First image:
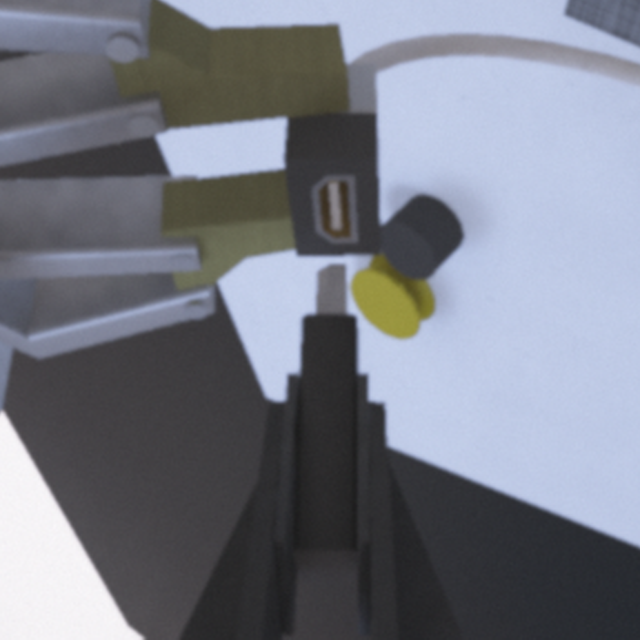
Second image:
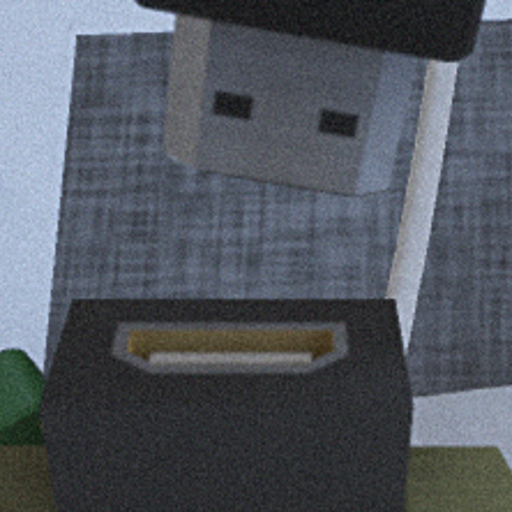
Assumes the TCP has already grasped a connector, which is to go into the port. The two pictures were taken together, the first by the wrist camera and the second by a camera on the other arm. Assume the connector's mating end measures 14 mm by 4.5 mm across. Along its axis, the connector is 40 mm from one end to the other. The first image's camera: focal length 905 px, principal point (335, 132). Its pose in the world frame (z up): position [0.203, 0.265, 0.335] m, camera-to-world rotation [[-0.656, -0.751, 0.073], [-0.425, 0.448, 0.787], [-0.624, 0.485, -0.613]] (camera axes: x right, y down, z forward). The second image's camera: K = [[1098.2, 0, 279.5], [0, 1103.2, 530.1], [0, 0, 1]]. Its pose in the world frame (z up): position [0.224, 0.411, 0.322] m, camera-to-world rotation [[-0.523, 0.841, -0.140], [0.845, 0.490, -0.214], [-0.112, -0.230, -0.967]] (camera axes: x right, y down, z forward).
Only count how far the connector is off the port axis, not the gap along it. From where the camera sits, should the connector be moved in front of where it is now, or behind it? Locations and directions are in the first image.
in front
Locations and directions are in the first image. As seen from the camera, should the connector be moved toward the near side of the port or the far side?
near
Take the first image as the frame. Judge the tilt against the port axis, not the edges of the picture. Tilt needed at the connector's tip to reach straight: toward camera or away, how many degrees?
Away, 9°
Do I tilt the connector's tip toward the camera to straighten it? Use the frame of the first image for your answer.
No.
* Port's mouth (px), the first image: (335, 210)
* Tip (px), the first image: (332, 285)
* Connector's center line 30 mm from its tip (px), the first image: (329, 486)
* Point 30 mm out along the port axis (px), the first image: (330, 375)
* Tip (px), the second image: (275, 171)
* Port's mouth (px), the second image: (230, 347)
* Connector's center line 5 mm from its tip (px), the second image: (288, 89)
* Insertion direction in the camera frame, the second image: [0.00, 0.78, 0.63]
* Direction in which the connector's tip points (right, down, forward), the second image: [-0.16, 0.76, 0.63]
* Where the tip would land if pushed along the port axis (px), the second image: (276, 349)
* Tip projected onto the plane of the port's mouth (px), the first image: (334, 223)
